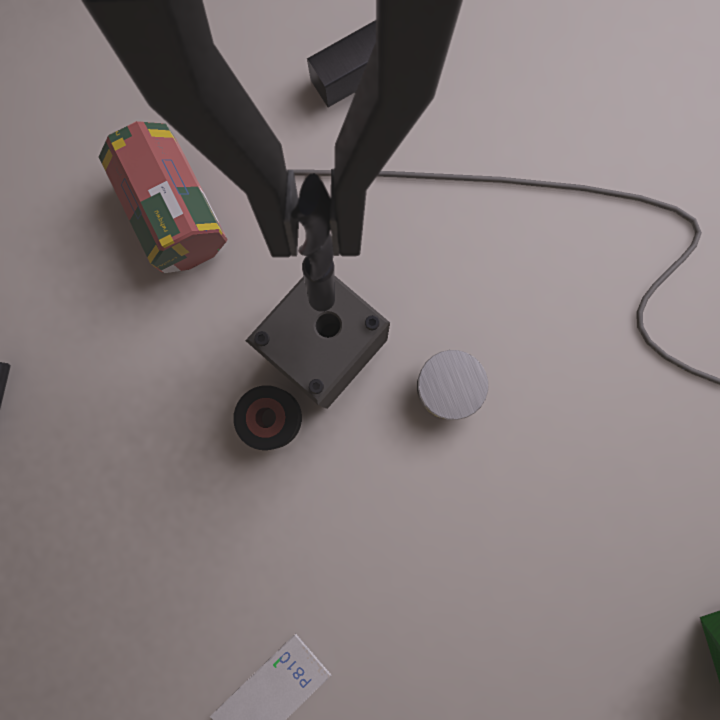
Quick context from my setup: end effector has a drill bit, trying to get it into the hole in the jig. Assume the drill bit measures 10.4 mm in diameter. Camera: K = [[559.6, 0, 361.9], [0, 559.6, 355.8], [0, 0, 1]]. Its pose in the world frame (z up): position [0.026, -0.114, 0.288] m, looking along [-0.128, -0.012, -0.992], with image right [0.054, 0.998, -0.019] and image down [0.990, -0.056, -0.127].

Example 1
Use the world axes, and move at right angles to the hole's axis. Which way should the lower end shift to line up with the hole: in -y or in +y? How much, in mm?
+y, 0.3 mm
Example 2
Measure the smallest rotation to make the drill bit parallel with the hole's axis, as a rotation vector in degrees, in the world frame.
[4, 1, 0]
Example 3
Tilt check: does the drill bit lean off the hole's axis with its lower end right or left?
Left
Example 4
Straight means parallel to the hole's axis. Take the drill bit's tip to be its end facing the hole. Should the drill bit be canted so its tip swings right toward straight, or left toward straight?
Right
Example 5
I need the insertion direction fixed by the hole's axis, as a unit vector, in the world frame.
[0.00, 0.00, -1.00]
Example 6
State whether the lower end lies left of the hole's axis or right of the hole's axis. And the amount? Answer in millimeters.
Left, 0.6 mm
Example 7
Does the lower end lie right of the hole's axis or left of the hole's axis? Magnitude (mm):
Left, 0.6 mm
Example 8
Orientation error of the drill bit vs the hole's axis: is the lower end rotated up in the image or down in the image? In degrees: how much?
Down, 1°
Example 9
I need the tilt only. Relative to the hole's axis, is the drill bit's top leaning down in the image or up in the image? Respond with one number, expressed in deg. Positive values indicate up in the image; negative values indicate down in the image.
1
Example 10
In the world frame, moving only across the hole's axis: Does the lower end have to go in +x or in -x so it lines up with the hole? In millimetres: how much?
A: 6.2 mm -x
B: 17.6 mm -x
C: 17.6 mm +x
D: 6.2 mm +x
D
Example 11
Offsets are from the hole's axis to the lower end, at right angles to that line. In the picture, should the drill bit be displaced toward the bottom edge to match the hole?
Yes
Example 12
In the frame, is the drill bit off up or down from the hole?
up
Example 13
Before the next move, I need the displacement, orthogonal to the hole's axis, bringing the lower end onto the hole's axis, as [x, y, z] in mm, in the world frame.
[6.2, 0.3, 0.0]
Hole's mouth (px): (327, 325)
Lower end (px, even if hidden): (321, 299)
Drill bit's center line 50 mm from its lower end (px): (317, 258)
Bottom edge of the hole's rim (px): (327, 337)
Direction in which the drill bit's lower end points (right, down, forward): [-0.04, 0.15, 0.99]
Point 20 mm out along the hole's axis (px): (323, 316)
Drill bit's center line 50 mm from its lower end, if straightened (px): (306, 261)
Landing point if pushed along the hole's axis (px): (326, 311)
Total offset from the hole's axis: 6.2 mm
